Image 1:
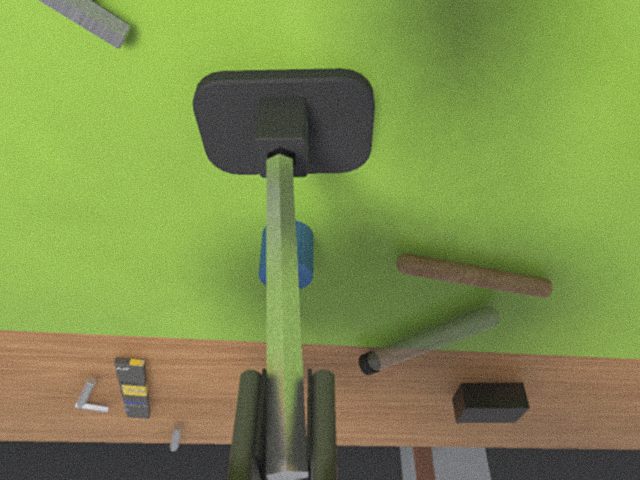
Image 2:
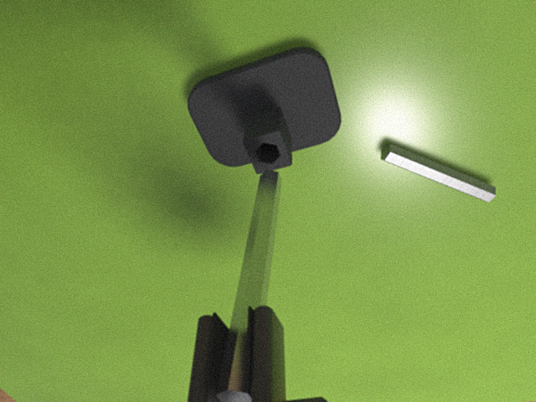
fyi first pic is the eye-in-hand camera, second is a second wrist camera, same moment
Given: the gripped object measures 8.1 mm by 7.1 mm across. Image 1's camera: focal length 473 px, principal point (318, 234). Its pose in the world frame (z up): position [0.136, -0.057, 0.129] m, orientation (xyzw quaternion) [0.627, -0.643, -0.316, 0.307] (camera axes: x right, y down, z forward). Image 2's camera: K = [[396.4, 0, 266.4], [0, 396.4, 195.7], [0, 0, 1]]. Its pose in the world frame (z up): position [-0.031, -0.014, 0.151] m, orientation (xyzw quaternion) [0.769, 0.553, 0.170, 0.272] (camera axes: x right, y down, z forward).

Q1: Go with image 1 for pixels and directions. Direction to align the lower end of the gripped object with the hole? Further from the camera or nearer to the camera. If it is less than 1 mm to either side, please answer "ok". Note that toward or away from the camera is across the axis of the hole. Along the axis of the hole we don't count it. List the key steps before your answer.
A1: Image 1: leading end at (279, 165), hole at (281, 159)
Image 2: leading end at (271, 178), hole at (267, 153)
Let g be the gap along the axis, d the offset away from image 1's camera, and s the offset to the right in image 1
s ≈ -0.4 mm
In image 1 it looks 1.5 mm out along the axis: 0.69 g + 0.73 d = 1.5
In image 2 it looks 8.7 mm out along the axis: 0.52 g - 0.83 d + 0.22 s = 8.7
Solving: g = 8.0 mm, d = -5.5 mm
=> further
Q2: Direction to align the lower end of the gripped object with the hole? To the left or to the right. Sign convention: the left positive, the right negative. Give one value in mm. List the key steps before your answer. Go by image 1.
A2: Leading end at (279, 165), hole at (281, 159)
Gap along the axis ≈ 8.1 mm
Pushed straight in, it lands at (281, 145)
Its miss has a component of 1.4 px to the left
Scale that way ≈ 3.45 px/mm
Offset = 1.4 / 3.45 = 0.4 mm
=> -0.4
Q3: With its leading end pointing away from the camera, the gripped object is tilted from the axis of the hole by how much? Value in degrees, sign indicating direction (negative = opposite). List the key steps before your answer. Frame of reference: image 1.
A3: Leading end at (279, 165)
50 mm back along its center line: (284, 330)
If it were straight, that would be at (267, 331)
The difference has a component of 1.4 px nearer to the camera
At about 2.13 px/mm, that's 1.4 / 2.13 = 0.7 mm
Its back end leans asin(0.7 / 50) = 1° that way, so its leading end points further from the camera
=> 1
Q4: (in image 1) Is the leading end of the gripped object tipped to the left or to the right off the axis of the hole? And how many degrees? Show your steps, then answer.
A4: Leading end at (279, 165)
50 mm back along its center line: (284, 330)
If it were straight, that would be at (267, 331)
The difference has a component of 16.3 px to the right
At about 4.76 px/mm, that's 16.3 / 4.76 = 3.4 mm
Its back end leans asin(3.4 / 50) = 4° that way, so its leading end points to the left
=> left, 4°
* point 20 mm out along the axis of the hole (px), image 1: (278, 211)
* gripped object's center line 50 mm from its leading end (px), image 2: (252, 290)
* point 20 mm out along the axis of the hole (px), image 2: (265, 185)
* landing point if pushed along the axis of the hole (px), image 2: (271, 165)
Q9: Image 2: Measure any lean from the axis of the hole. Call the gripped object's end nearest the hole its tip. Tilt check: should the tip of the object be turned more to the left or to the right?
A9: left
